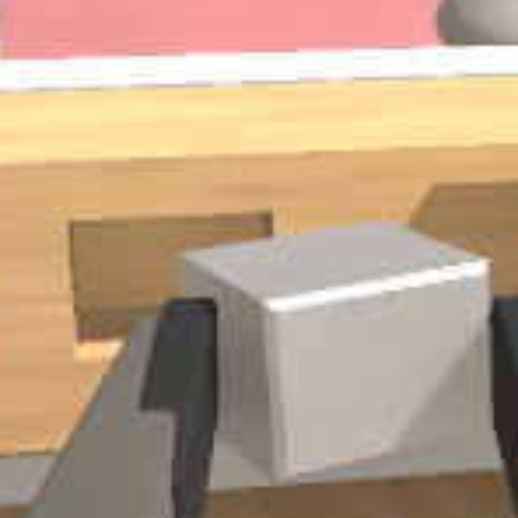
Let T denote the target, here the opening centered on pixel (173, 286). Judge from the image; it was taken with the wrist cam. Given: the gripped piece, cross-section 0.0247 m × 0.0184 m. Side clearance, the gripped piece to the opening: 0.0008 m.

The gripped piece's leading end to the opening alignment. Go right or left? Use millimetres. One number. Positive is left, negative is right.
+13
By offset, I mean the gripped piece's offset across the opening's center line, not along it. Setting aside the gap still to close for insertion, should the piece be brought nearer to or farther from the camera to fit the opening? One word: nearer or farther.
farther
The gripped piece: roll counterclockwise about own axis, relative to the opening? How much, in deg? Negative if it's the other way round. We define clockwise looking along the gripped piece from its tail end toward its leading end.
+1
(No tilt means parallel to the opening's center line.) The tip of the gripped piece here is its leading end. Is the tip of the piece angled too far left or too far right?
Too far left
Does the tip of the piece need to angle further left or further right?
Further right
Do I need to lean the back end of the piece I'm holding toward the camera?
No.
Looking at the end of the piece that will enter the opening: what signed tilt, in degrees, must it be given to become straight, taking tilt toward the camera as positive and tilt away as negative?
10°
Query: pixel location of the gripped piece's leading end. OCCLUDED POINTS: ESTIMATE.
(285, 313)
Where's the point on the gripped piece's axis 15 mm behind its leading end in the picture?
(341, 345)
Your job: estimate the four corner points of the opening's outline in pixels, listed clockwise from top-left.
(67, 221), (272, 211), (273, 347), (76, 359)
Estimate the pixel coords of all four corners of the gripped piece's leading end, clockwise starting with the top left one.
(184, 258), (371, 227), (379, 363), (196, 402)
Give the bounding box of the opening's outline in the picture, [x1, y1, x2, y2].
[67, 211, 273, 359]
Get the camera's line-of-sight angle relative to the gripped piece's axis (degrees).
27
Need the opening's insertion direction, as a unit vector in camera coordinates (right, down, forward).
[-0.16, -0.39, 0.91]
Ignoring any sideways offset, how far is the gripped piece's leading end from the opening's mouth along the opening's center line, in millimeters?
28 mm
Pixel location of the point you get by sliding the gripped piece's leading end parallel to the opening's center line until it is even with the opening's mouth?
(263, 216)
